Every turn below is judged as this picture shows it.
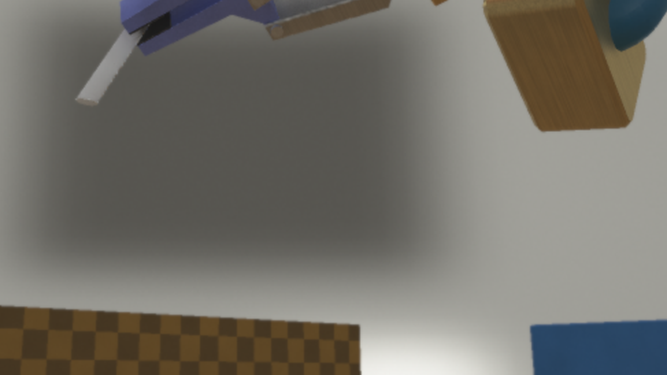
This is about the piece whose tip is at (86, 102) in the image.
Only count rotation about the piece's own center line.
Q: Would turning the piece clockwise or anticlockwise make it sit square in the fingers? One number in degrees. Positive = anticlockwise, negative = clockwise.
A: +23
